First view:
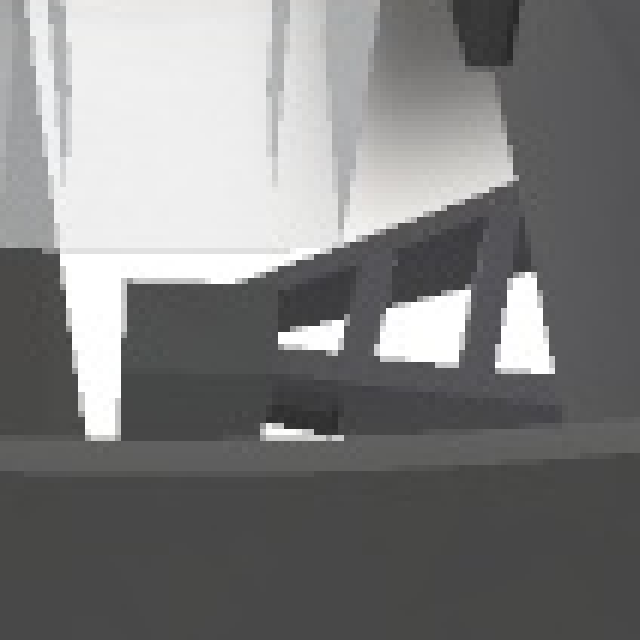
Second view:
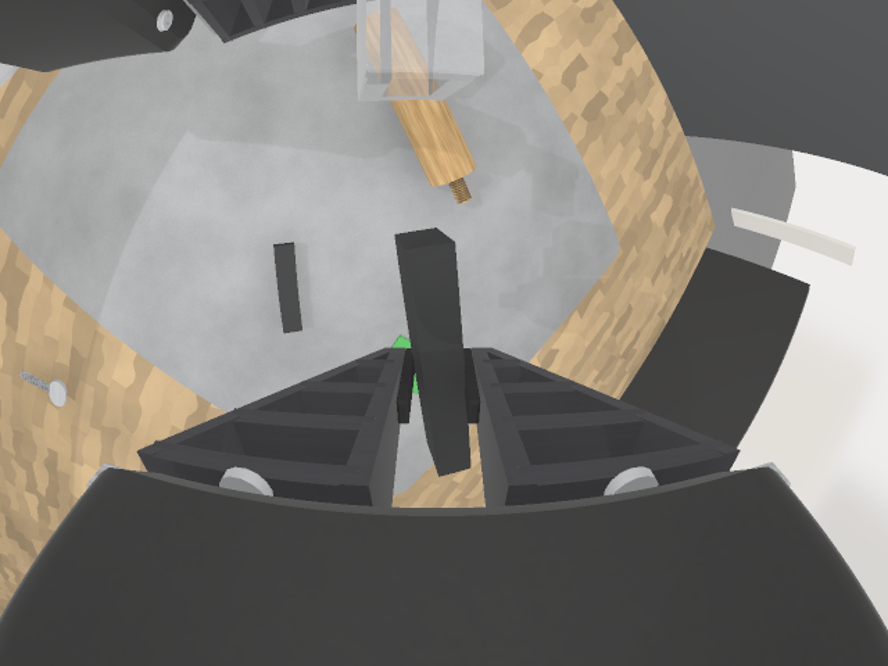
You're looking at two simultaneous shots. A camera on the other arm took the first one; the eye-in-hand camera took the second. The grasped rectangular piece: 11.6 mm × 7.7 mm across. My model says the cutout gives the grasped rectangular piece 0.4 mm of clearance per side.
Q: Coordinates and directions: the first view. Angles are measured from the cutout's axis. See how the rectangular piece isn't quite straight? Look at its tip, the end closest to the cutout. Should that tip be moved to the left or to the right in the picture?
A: Left
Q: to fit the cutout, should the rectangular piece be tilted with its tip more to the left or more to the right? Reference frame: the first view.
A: left
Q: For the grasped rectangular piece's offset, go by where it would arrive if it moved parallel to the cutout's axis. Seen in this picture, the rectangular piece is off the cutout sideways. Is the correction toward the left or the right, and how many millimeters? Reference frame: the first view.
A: Toward the left, 2.4 mm
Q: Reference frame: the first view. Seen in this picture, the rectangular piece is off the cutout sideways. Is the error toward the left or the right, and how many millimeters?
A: Toward the right, 2.4 mm
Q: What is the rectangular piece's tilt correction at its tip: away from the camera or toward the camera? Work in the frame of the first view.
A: The tip needs 4° away from the camera.
